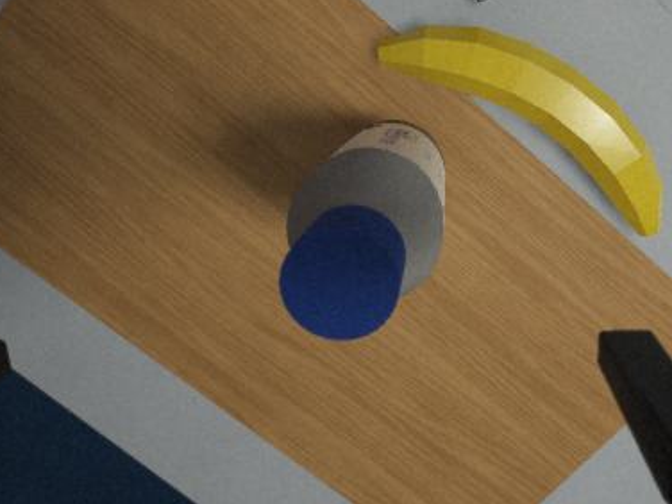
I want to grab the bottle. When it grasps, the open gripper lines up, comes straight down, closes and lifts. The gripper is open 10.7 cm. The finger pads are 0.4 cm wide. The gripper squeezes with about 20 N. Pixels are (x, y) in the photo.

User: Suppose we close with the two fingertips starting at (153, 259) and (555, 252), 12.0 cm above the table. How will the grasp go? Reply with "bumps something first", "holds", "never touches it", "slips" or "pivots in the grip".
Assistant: holds
